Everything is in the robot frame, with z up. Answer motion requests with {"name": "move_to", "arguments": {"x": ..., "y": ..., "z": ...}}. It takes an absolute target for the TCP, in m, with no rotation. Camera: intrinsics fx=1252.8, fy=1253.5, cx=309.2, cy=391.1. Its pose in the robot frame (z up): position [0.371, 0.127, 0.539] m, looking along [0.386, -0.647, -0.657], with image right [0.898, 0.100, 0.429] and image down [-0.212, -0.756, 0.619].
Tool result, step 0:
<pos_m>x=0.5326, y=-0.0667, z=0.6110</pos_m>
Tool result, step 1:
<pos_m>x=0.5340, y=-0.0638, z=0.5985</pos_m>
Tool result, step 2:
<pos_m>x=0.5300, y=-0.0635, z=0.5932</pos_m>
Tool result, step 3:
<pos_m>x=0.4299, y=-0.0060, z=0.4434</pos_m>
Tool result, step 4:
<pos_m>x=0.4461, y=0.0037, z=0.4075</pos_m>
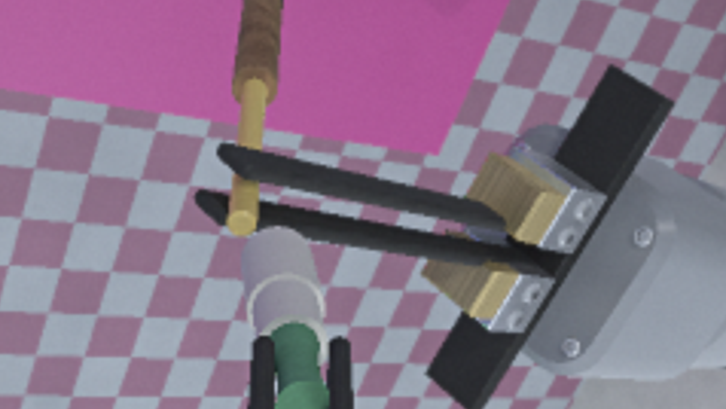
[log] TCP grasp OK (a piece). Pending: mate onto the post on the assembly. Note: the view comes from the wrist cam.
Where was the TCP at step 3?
x=0.4299, y=-0.0060, z=0.4434
